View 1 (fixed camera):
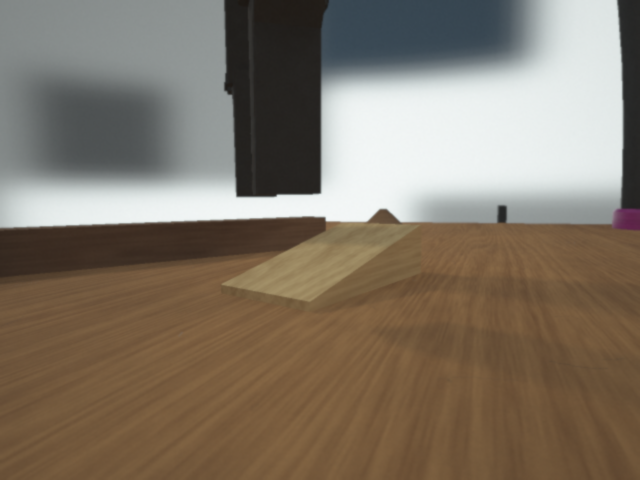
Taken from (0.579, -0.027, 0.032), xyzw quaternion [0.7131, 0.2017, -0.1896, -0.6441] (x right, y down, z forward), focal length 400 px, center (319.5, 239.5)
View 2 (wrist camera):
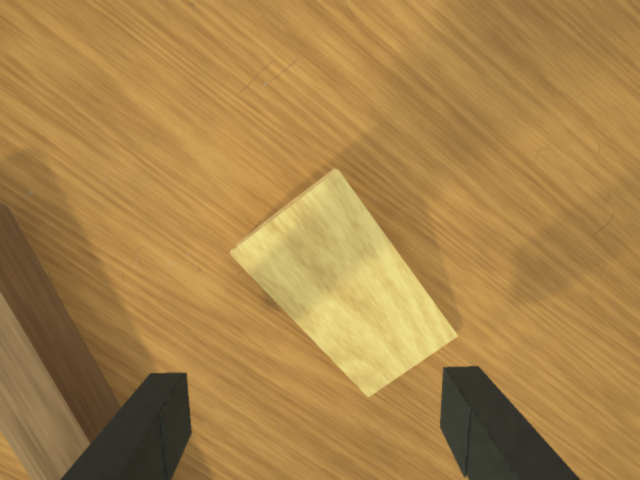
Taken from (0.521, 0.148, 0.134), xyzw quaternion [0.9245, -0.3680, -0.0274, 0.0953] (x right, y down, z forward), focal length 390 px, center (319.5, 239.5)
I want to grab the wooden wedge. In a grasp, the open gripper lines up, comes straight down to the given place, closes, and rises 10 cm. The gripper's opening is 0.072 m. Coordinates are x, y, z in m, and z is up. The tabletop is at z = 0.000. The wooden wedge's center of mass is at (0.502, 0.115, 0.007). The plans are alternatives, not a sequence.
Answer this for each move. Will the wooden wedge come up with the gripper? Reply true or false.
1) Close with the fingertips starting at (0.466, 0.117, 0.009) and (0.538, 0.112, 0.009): true
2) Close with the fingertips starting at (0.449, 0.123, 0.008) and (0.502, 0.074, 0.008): false
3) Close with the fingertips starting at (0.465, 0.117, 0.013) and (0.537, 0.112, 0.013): true
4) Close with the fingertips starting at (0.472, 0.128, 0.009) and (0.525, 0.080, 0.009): false
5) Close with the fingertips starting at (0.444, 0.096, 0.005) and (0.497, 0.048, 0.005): false
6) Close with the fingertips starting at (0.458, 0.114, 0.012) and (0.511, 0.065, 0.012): false
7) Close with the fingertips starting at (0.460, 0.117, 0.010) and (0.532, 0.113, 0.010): true
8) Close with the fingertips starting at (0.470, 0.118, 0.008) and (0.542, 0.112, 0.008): true
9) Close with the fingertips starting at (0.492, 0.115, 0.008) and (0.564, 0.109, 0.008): false
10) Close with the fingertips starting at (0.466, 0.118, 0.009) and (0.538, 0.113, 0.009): true
